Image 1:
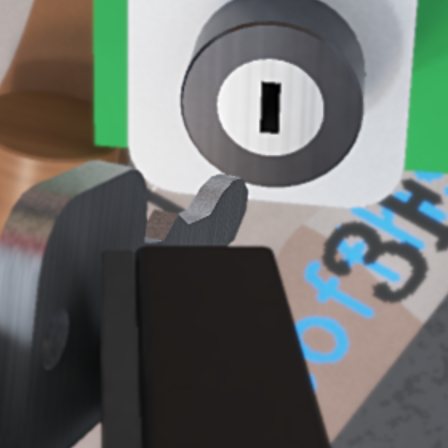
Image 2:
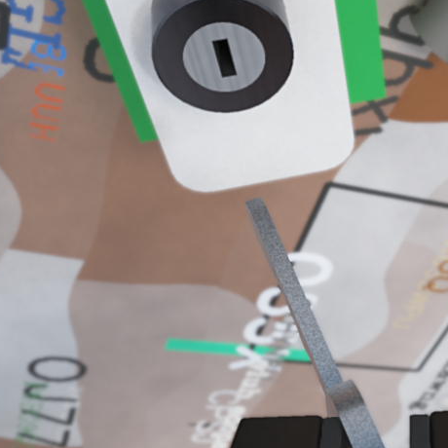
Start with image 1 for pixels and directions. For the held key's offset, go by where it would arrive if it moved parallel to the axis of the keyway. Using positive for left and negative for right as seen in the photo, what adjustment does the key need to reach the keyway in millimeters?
-2 mm

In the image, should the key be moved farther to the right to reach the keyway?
Yes

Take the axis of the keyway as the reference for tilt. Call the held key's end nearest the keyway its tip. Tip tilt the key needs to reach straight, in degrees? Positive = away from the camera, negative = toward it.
-14°

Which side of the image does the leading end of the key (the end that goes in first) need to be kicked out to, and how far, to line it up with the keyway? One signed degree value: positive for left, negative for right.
14°

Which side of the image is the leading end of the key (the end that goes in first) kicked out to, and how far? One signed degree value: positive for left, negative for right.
-14°

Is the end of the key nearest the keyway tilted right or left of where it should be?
right

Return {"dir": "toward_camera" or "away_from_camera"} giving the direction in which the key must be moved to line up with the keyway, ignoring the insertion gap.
{"dir": "away_from_camera"}

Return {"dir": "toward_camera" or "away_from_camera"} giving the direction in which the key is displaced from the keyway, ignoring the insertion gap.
{"dir": "toward_camera"}
